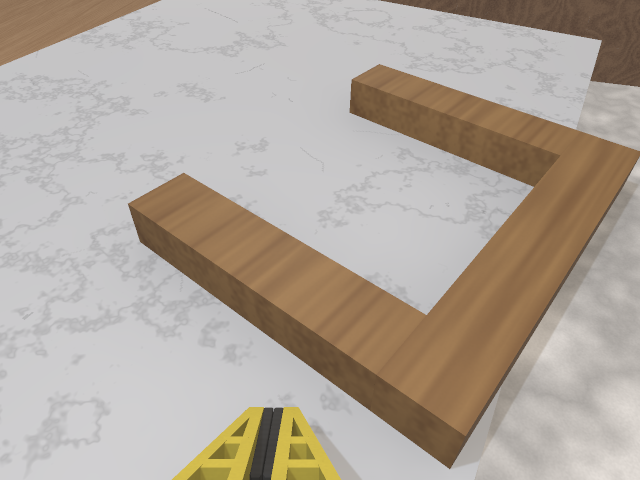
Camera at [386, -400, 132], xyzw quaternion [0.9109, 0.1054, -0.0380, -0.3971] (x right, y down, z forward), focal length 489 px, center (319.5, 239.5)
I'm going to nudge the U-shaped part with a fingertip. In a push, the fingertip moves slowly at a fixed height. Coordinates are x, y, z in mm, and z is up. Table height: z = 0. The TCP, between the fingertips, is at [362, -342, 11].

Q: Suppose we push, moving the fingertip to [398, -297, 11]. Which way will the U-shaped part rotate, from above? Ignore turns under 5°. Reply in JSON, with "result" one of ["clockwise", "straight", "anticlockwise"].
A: {"result": "anticlockwise"}

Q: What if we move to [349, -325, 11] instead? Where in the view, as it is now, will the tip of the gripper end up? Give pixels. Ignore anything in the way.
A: [246, 353]
